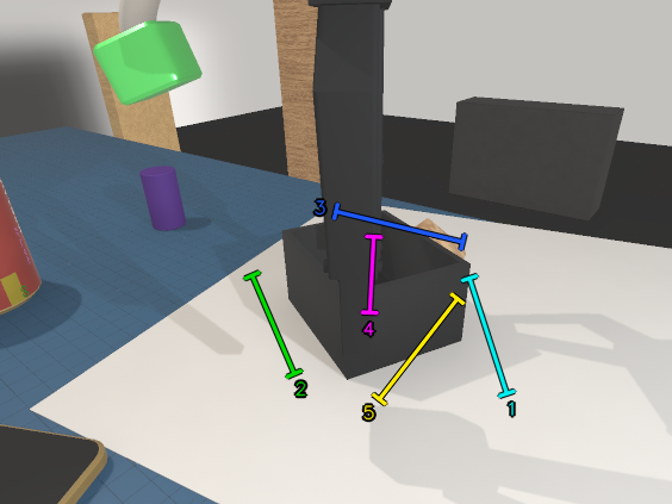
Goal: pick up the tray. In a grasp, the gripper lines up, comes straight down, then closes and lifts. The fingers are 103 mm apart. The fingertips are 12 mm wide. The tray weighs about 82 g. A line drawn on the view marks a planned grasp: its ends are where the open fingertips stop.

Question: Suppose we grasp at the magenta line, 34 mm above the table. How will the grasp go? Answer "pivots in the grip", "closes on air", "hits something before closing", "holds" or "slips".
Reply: hits something before closing
